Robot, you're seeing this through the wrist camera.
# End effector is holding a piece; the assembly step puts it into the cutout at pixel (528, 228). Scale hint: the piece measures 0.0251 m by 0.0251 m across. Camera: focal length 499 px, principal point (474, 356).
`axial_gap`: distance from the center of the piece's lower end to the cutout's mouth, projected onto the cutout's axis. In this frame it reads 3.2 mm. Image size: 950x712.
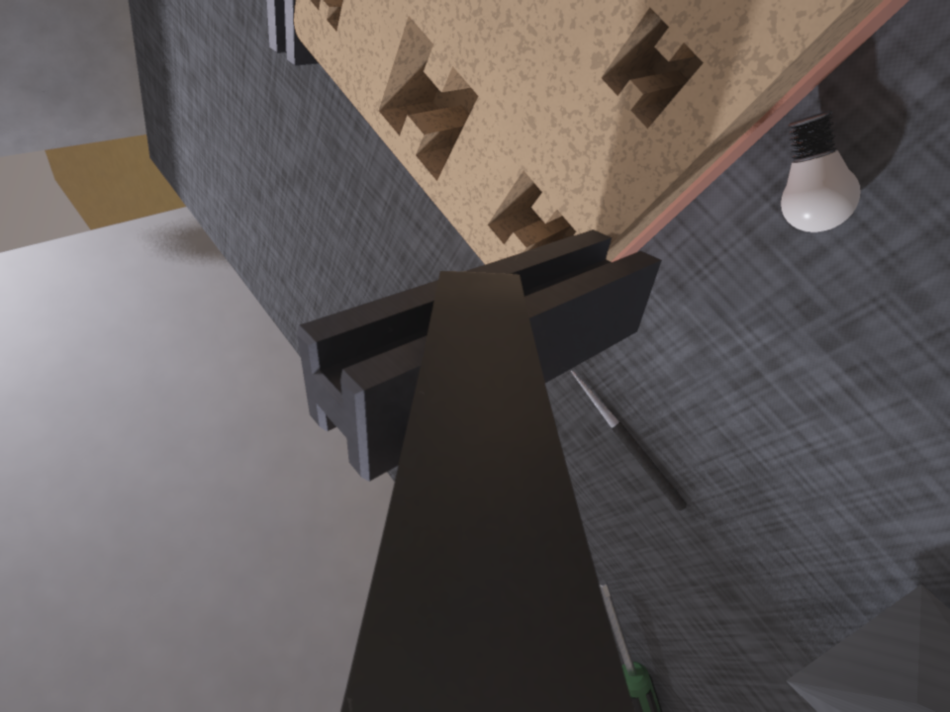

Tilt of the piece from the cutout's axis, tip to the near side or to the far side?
near side

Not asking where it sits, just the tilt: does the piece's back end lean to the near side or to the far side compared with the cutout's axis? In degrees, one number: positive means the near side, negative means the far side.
-3

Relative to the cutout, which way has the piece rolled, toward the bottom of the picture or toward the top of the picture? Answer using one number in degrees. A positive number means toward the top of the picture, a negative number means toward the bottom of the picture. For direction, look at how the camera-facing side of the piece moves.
30

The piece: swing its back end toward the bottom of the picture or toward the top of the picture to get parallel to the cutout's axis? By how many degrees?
7° down

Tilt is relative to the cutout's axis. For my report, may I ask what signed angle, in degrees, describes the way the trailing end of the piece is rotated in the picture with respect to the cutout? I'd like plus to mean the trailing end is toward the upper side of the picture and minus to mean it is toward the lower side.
+7°

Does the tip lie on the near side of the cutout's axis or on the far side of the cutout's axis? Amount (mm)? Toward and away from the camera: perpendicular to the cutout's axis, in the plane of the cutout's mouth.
24.7 mm to the near side

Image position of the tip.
(617, 279)

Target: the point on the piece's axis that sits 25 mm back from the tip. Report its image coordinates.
(567, 301)

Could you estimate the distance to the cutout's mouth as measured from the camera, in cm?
18.5 cm

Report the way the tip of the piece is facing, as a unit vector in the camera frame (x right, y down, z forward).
[0.75, -0.34, 0.56]

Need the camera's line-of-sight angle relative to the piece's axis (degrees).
38

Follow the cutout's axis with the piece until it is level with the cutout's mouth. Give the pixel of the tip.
(622, 276)
